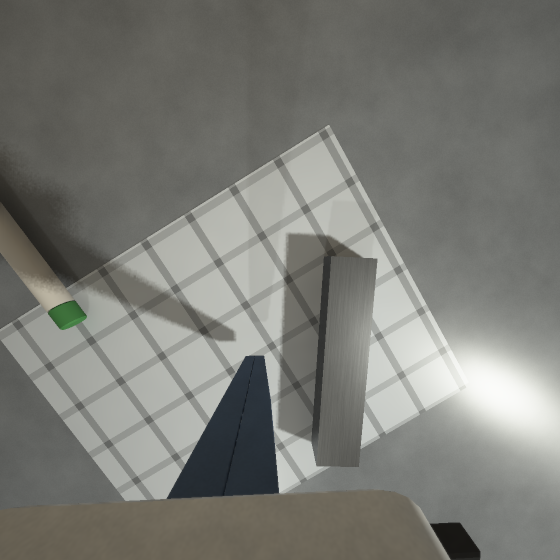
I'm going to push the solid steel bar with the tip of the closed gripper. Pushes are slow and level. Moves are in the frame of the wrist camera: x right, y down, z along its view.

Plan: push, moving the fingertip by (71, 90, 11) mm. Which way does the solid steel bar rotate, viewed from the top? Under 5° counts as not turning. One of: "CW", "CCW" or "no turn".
CCW
